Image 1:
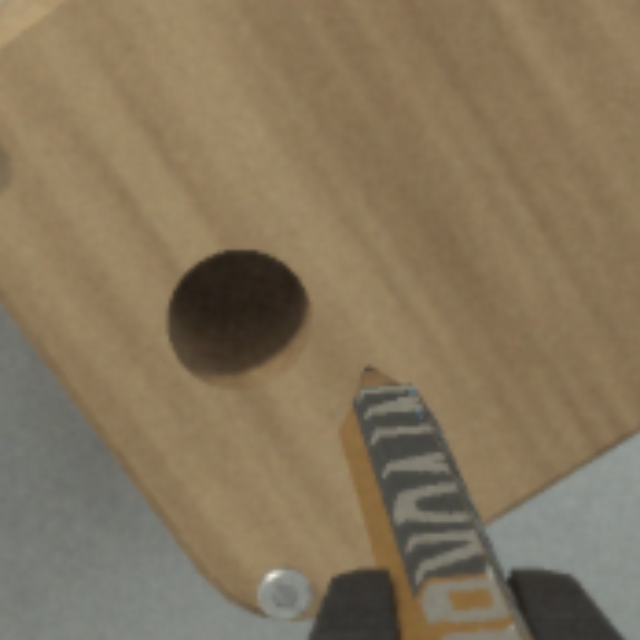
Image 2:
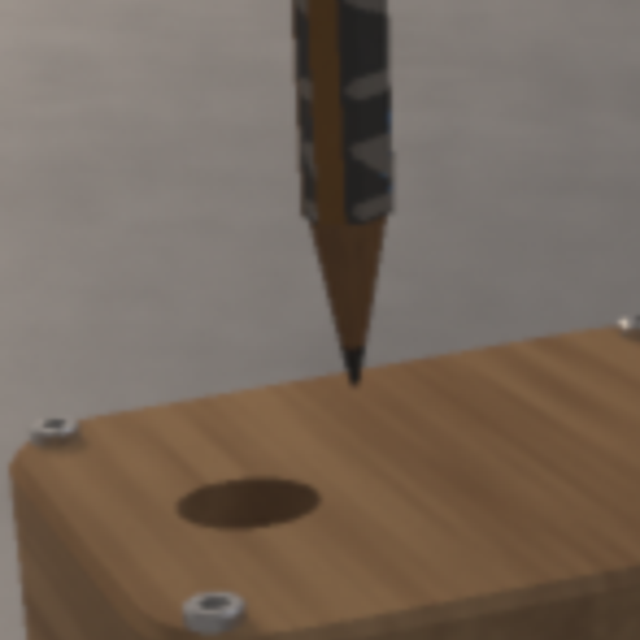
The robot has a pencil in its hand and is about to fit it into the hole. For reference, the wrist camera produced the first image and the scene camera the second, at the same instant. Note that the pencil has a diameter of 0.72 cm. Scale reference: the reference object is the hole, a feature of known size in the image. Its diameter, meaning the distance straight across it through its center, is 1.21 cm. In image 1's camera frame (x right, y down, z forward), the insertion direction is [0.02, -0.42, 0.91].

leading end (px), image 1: [368, 370]
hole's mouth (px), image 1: [239, 321]
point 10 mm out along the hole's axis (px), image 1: [244, 354]
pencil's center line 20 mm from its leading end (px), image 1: [398, 454]
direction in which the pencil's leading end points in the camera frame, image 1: [0.02, -0.42, 0.91]
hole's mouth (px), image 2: [248, 503]
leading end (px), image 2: [354, 385]
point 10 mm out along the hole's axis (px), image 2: [241, 389]
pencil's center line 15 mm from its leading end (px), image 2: [347, 201]
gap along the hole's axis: 10.8 mm
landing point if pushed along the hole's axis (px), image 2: [359, 511]
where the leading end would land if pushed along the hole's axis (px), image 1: [354, 333]

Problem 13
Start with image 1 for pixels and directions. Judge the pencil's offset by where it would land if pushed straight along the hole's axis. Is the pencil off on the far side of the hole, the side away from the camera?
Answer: Yes

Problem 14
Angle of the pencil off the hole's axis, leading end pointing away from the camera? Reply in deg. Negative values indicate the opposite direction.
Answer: 0
